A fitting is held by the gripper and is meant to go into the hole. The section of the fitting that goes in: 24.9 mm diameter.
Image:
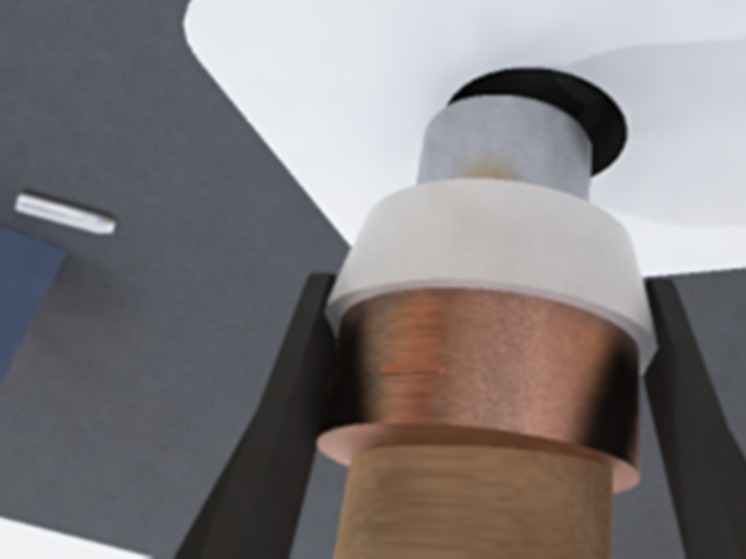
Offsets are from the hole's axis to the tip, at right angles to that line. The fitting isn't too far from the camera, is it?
No, it isn't.
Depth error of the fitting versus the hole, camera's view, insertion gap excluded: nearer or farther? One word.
nearer
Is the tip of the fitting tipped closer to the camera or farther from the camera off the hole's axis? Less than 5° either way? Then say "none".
closer
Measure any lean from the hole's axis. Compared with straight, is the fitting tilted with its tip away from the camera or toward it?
It's tilted with its tip toward the camera.
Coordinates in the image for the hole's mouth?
[534, 131]
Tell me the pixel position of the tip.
[507, 140]
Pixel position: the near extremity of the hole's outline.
[541, 67]
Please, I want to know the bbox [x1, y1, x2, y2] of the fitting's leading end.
[428, 95, 586, 178]
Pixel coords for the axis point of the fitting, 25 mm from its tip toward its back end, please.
[492, 301]
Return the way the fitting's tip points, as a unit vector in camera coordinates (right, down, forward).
[0.10, -0.82, 0.56]
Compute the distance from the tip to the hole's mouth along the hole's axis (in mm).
4
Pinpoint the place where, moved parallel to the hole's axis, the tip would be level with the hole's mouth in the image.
[509, 120]
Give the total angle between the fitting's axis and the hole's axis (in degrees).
8.5
